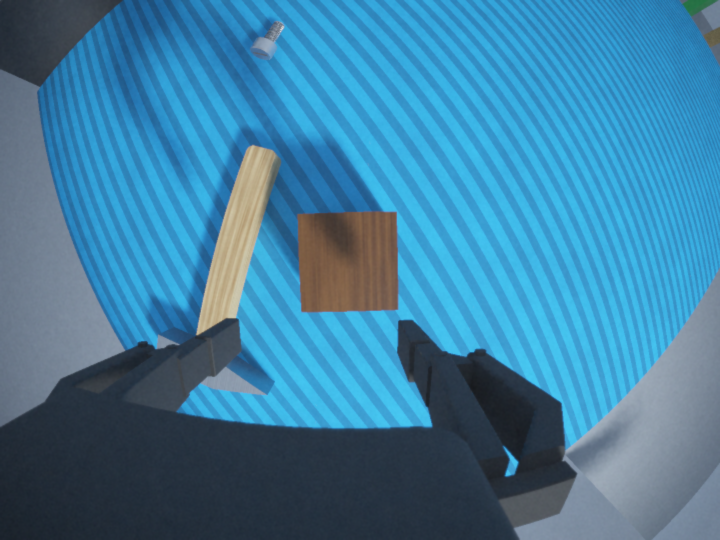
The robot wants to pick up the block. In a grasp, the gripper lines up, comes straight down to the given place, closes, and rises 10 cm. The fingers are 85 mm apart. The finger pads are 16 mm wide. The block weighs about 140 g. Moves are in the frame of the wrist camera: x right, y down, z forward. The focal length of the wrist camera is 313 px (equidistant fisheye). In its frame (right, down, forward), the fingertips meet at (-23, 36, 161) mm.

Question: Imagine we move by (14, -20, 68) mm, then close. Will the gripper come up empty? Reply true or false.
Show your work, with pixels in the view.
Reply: Open fingertips: (290, 291) and (405, 291)
Their height above the table: 28 mm
Way in: clear.
The fingers overlap it by 30 mm from their tips.
Width at the pads: 62 mm
Once gripped, the pads press on it head-on.
Weight: about 140 g
Center of mass: (349, 260), 26 mm horizontally from the middle of where it's gripped
The pads can hold that.
Answer: false

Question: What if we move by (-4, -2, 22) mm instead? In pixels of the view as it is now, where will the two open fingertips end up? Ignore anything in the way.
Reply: (246, 324) and (385, 326)

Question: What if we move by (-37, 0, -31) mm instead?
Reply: (154, 341) and (320, 352)

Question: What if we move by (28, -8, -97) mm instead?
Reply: (201, 386) and (551, 379)

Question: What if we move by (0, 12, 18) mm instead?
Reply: (252, 347) and (393, 349)

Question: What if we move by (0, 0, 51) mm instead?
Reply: (267, 320) and (388, 321)

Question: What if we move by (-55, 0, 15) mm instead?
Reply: (173, 325) and (298, 331)

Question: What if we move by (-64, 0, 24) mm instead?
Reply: (170, 322) and (288, 328)

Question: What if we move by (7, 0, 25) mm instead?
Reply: (265, 327) and (403, 328)
